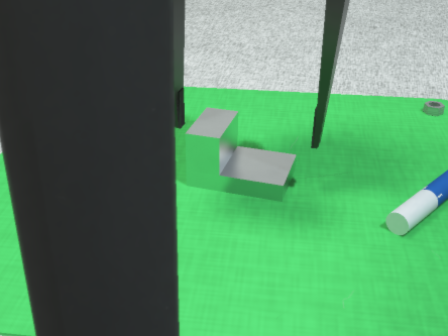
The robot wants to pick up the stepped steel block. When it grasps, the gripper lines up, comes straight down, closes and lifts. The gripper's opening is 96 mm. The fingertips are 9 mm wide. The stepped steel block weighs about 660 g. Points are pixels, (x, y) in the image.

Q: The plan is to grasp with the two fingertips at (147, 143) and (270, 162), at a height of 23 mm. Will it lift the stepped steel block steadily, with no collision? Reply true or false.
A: true
